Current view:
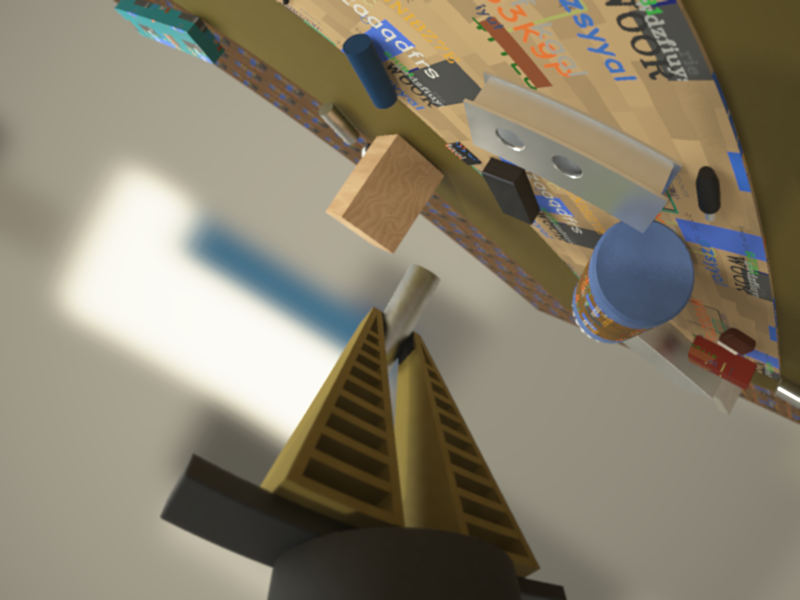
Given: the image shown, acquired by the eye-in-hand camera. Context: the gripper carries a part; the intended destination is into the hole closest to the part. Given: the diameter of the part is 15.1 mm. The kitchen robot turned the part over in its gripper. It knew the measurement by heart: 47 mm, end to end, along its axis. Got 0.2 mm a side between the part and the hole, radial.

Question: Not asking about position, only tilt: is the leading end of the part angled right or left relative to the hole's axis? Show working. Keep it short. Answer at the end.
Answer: Leading end at (425, 272)
30 mm back along its center line: (392, 331)
If it were straight, that would be at (389, 329)
The difference has a component of 3.8 px right
At about 2.27 px/mm, that's 3.8 / 2.27 = 1.7 mm
Its rear end leans asin(1.7 / 30) = 3° that way, so its leading end points left
Answer: left
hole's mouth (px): (509, 139)
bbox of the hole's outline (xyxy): [495, 128, 523, 149]
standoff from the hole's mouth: 76.6 mm
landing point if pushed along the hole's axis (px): (510, 139)
